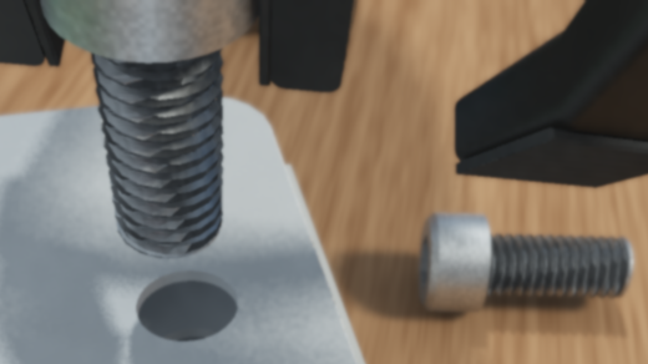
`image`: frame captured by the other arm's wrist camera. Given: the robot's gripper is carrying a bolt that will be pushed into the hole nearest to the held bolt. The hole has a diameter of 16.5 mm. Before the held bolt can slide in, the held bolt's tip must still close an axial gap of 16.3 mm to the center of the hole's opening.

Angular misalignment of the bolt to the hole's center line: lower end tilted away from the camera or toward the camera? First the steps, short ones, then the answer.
Lower end at (170,222)
30 mm back along its center line: (156,42)
If it were straight, that would be at (148,26)
The difference has a component of 14.7 px toward the camera
At about 3.96 px/mm, that's 14.7 / 3.96 = 3.7 mm
Its tail end leans asin(3.7 / 30) = 7° that way, so its lower end points away from the camera
Answer: away
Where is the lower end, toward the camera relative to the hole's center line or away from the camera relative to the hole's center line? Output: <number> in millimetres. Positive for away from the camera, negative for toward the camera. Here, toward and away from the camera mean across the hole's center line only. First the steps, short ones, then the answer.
Lower end at (170,222), hole at (187,304)
Gap along the axis ≈ 16.3 mm
Pushed straight in, it lands at (179,302)
Its miss has a component of 3.4 px away from the camera
Scale that way ≈ 4.27 px/mm
Offset = 3.4 / 4.27 = 0.8 mm
Answer: 0.8
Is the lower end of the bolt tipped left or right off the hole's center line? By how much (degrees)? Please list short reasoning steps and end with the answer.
Lower end at (170,222)
30 mm back along its center line: (156,42)
If it were straight, that would be at (148,26)
The difference has a component of 6.4 px right
At about 8.37 px/mm, that's 6.4 / 8.37 = 0.8 mm
Its tail end leans asin(0.8 / 30) = 2° that way, so its lower end points left
Answer: left, 2°
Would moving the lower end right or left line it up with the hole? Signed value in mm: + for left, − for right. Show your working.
Lower end at (170,222), hole at (187,304)
Gap along the axis ≈ 16.3 mm
Pushed straight in, it lands at (179,302)
Its miss has a component of 7.8 px left
Scale that way ≈ 6.21 px/mm
Offset = 7.8 / 6.21 = 1.3 mm
Answer: -1.3
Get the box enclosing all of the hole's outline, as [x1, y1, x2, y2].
[136, 270, 238, 341]
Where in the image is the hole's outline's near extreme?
(191,341)
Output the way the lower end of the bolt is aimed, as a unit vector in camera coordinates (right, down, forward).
[-0.05, 0.58, 0.81]
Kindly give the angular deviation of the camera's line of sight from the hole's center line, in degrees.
46°
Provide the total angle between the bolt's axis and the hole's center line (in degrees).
7°
